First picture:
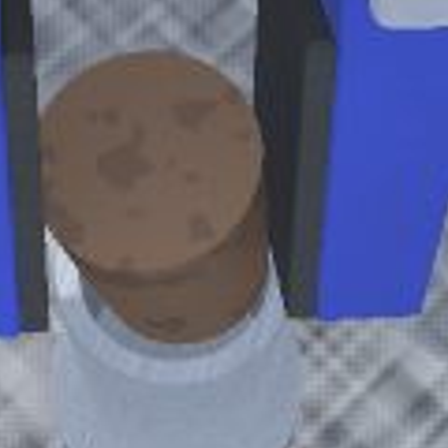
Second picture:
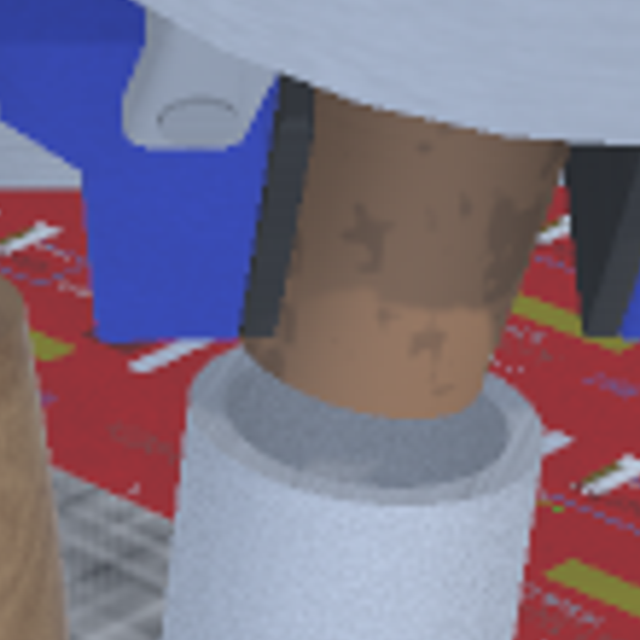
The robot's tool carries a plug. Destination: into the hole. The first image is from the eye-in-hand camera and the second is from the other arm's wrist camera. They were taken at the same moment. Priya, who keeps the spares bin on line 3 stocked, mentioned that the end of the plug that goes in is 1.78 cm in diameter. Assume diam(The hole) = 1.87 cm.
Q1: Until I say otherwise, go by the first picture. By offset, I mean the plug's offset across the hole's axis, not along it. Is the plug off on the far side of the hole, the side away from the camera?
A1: No
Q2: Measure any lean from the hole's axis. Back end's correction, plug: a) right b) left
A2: a
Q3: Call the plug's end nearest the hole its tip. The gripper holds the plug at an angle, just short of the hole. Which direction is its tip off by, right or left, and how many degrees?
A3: Right, 7 degrees
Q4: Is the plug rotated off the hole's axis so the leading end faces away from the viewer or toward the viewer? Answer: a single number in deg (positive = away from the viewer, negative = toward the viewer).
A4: 1
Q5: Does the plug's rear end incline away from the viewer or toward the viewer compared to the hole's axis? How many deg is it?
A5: 1 degree toward
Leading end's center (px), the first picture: (183, 262)
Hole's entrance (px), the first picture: (174, 269)
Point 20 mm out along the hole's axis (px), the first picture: (172, 186)
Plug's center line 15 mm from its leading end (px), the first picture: (160, 202)
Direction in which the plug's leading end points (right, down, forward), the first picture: [0.15, 0.25, 0.96]
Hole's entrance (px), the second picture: (366, 415)
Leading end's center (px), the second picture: (359, 355)
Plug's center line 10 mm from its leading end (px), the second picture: (398, 218)
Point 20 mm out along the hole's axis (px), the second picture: (404, 136)
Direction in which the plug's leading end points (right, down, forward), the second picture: [-0.21, 0.89, 0.41]
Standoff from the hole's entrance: 3.9 mm
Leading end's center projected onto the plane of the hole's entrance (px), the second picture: (352, 408)
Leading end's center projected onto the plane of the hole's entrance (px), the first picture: (183, 276)
